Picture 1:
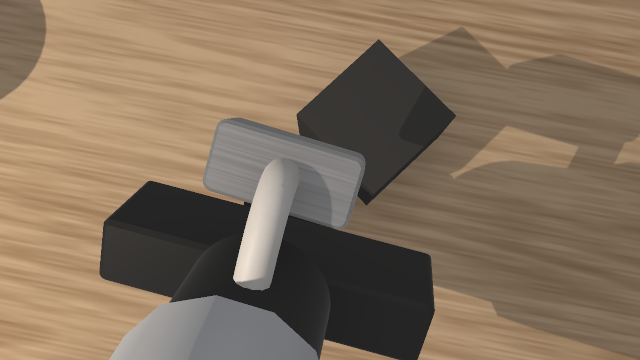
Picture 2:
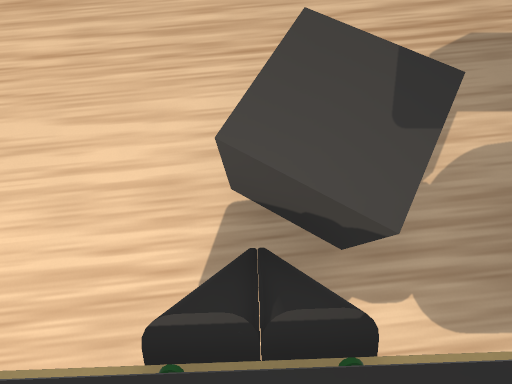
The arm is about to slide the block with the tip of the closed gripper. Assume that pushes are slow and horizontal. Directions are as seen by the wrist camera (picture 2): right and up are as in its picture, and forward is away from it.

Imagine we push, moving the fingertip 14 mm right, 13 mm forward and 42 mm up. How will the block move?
It slides, and turns clockwise by about 15° (seen from above).
